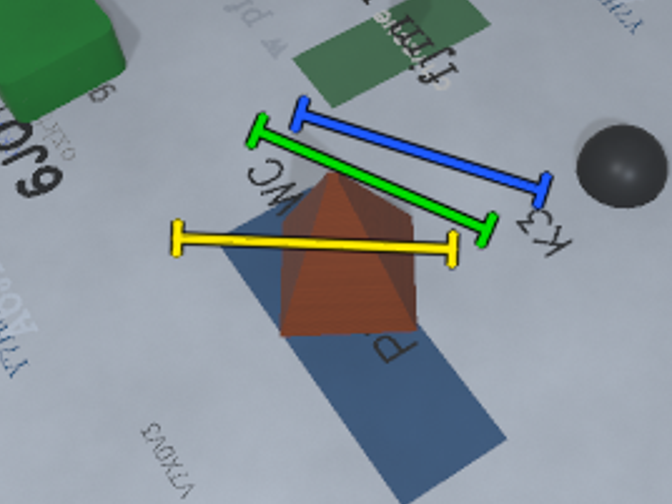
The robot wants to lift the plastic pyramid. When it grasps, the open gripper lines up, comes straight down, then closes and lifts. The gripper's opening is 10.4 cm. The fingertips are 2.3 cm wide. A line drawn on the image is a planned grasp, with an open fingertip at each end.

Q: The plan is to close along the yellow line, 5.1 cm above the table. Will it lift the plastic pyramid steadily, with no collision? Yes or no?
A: Yes
